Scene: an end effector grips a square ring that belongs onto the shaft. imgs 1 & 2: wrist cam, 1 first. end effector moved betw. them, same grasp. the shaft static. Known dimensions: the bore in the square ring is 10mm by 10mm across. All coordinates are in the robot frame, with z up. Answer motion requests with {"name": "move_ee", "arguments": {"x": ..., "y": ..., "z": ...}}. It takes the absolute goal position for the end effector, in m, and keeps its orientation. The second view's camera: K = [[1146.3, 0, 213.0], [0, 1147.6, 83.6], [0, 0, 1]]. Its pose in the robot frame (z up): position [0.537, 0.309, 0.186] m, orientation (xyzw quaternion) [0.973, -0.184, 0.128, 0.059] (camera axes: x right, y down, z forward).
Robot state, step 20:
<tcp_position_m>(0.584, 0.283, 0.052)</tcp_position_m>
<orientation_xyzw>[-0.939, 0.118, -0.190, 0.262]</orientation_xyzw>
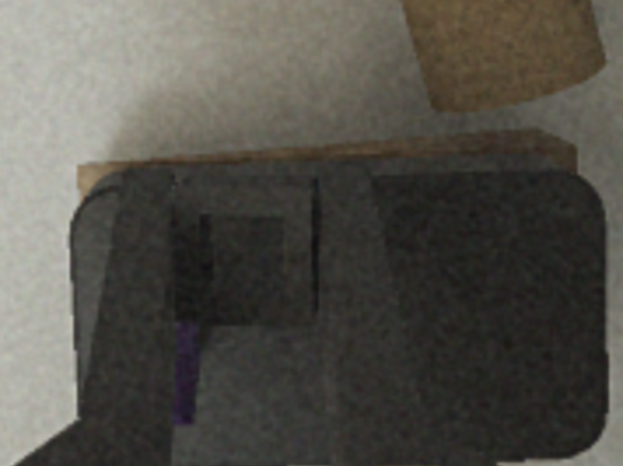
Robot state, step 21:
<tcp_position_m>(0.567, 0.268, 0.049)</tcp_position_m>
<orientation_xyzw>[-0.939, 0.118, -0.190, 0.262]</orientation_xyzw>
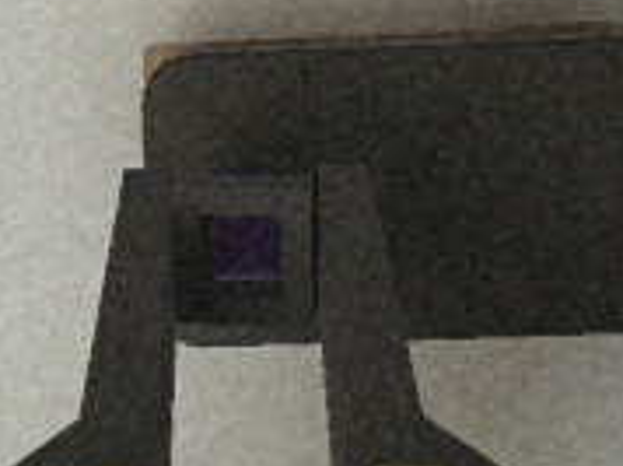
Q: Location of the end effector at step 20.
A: (0.584, 0.283, 0.052)
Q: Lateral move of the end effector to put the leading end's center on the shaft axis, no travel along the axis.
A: {"name": "move_ee", "arguments": {"x": 0.566, "y": 0.268, "z": 0.049}}
